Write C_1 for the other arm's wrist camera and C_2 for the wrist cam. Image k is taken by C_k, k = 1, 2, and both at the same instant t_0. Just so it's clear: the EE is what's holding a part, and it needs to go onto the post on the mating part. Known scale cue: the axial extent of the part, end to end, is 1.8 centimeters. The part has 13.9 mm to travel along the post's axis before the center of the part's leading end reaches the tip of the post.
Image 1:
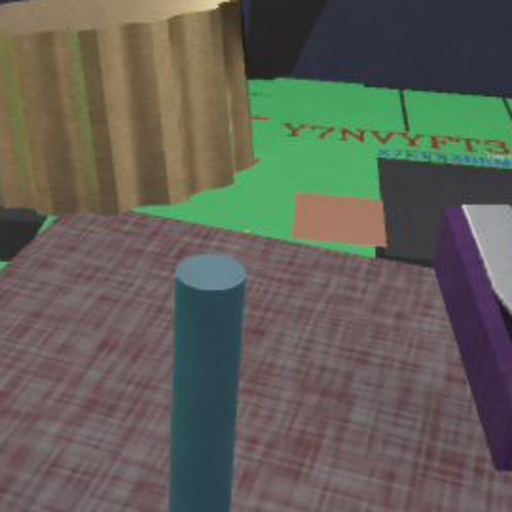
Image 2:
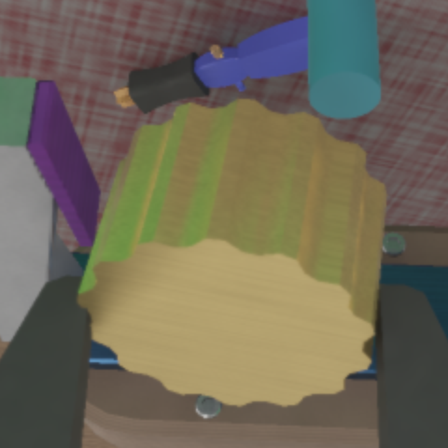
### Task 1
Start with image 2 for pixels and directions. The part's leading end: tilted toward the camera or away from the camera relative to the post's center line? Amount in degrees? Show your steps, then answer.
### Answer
Leading end at (252, 197)
10 mm back along its center line: (238, 268)
If it were straight, that would be at (250, 274)
The difference has a component of 5.4 px toward the camera
At about 4.62 px/mm, that's 5.4 / 4.62 = 1.2 mm
Its tail end leans asin(1.2 / 10) = 7° that way, so its leading end points away from the camera
=> away, 7°

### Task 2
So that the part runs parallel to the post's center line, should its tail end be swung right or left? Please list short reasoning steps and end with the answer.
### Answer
Leading end at (252, 197)
10 mm back along its center line: (238, 268)
If it were straight, that would be at (250, 274)
The difference has a component of 11.8 px left
At about 9.3 px/mm, that's 11.8 / 9.3 = 1.3 mm
Its tail end leans asin(1.3 / 10) = 7° that way, so its leading end points right
=> right
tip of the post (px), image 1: (210, 271)
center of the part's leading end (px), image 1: (120, 168)
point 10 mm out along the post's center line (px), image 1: (214, 197)
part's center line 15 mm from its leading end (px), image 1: (103, 36)
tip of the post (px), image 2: (344, 96)
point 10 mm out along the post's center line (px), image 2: (347, 164)
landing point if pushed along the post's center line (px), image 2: (254, 101)
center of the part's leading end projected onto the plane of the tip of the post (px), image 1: (120, 273)
